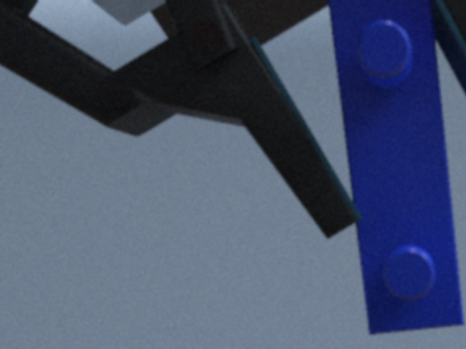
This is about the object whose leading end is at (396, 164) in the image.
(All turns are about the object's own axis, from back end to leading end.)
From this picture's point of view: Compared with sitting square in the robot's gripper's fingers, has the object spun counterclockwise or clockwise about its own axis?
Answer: clockwise
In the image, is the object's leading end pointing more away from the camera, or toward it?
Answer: toward
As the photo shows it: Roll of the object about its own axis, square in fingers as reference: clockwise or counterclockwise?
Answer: clockwise
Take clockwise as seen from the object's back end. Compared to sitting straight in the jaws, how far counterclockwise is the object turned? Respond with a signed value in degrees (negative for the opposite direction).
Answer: 24
